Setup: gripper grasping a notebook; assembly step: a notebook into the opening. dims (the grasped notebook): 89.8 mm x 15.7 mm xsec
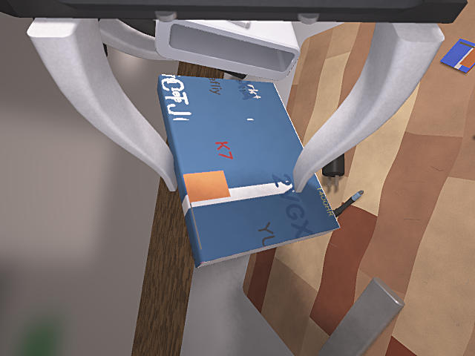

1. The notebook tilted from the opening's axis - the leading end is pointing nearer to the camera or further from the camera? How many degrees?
nearer, 3°

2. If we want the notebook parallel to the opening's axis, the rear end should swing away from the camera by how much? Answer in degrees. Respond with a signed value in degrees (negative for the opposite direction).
-3

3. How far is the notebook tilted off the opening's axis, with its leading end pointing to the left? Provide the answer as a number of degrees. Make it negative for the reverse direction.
+10

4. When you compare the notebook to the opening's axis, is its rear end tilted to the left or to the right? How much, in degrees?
right, 10°

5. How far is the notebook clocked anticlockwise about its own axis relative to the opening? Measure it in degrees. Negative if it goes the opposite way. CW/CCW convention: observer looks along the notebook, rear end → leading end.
-1

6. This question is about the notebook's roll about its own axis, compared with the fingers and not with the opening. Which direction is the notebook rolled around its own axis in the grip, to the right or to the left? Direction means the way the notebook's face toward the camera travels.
right

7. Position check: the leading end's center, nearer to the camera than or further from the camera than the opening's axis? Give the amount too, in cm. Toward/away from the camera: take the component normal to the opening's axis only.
further, 1.4 cm

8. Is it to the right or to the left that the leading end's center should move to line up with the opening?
right

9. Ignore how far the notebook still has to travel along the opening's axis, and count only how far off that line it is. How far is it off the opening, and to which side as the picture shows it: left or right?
15 mm to the left

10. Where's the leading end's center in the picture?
(219, 86)

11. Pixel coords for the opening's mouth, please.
(235, 51)

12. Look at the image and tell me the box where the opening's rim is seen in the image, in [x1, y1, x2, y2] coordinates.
[168, 23, 296, 73]

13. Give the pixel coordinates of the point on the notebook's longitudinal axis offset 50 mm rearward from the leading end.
(238, 142)

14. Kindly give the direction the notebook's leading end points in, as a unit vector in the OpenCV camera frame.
[-0.28, -0.88, 0.39]

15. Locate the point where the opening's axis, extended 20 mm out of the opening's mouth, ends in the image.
(238, 70)

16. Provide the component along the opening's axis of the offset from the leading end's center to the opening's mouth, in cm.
1.9 cm

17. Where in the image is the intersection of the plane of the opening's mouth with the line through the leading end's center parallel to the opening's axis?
(217, 69)
